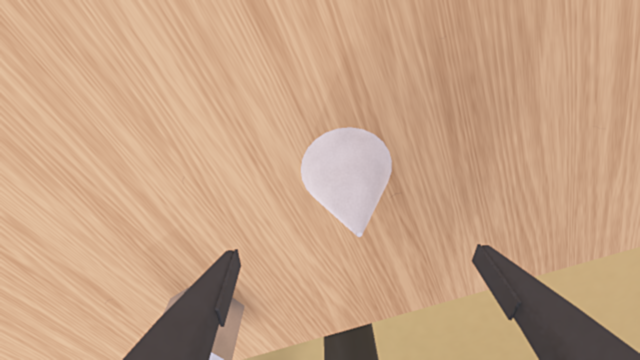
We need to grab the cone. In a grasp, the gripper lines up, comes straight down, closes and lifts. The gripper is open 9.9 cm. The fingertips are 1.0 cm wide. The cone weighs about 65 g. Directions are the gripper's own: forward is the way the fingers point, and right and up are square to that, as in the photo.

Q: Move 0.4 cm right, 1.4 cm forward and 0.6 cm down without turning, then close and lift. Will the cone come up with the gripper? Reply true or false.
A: false

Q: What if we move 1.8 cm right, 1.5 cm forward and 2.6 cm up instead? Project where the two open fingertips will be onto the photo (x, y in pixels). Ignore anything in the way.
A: (281, 183) and (515, 179)

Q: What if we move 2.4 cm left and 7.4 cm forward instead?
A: (227, 172) and (381, 169)

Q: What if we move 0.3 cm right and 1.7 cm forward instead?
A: (253, 230) and (462, 226)
